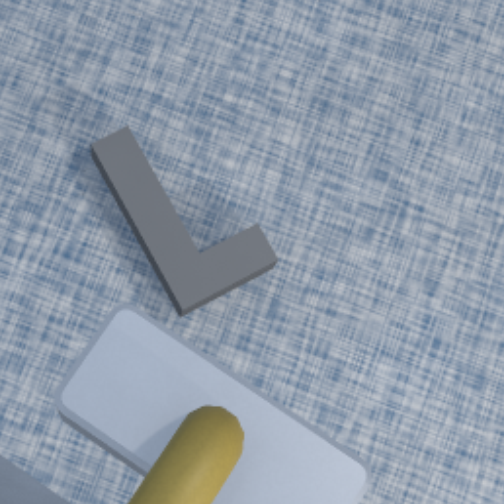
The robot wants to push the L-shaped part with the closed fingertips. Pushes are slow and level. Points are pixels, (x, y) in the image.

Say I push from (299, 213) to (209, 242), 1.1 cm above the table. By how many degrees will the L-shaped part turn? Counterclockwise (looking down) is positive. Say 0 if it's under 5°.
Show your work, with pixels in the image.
In the image, it goes mostly left.
The center of mass is at (174, 231).
The push's line passes below the center of mass.
Pushing left, below the center of mass, turns it clockwise.
Answer: -19
